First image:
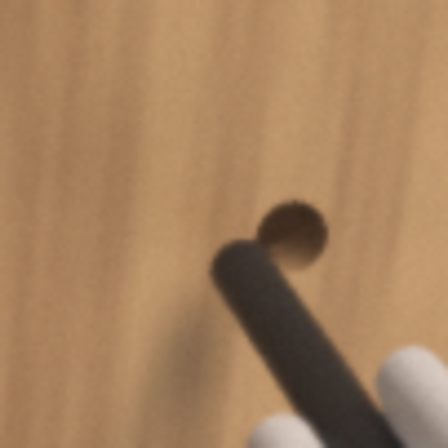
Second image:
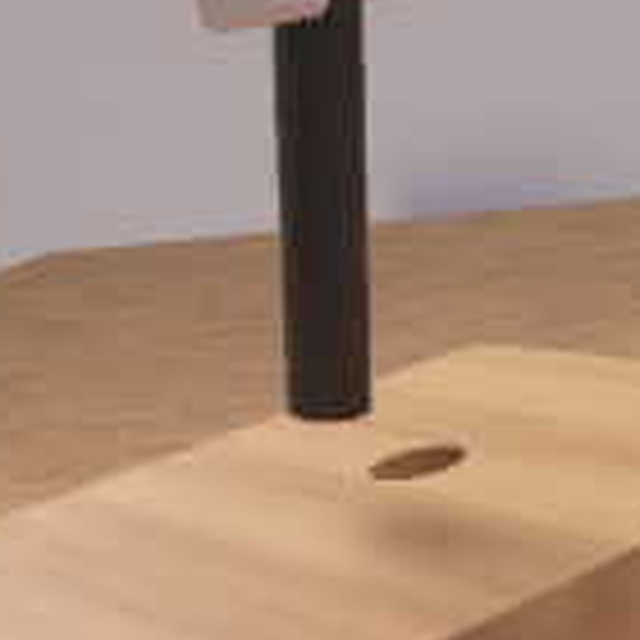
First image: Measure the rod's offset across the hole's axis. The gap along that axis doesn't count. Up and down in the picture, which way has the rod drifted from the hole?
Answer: Down
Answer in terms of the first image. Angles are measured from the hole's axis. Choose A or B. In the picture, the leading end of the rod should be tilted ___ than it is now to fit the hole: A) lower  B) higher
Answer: A
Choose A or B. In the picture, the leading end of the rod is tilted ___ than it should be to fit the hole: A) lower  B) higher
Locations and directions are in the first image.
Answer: B
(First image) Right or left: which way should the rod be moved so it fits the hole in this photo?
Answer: right
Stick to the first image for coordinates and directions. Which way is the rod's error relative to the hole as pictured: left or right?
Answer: Left
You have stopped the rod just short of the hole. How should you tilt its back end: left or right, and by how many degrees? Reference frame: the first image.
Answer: Left, 6°
